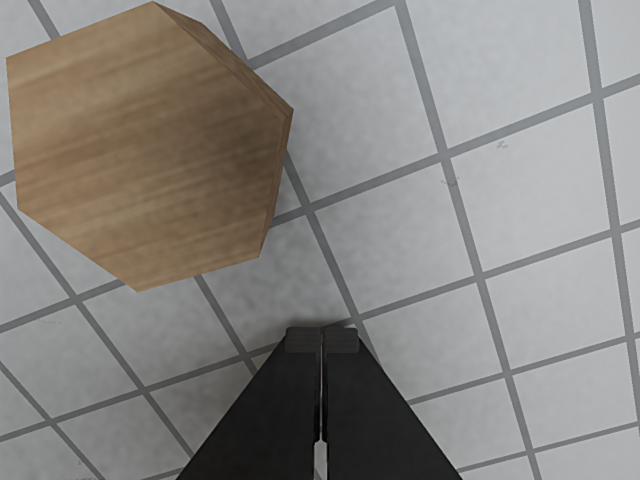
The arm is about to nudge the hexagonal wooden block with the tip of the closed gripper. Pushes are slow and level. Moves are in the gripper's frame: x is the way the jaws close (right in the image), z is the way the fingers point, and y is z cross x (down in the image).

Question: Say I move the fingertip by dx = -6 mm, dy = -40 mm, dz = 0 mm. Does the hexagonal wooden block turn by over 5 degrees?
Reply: Yes
